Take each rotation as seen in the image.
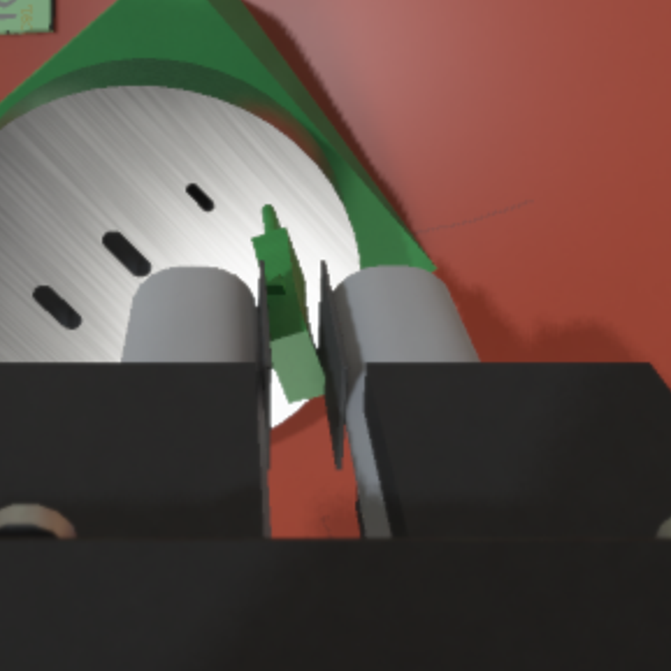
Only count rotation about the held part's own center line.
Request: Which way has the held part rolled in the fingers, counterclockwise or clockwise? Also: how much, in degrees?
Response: counterclockwise, 19°
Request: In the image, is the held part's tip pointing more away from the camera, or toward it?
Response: away
